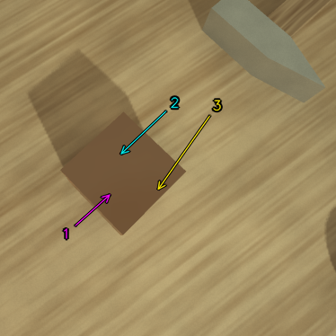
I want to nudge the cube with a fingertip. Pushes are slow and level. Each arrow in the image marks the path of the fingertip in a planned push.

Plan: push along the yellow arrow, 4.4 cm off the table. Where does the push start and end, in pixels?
From [209, 115] to [158, 189]

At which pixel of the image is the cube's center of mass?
[121, 178]

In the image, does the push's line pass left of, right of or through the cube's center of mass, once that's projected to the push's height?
Right of it

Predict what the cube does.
It slides, and turns clockwise by about 30° (seen from above).
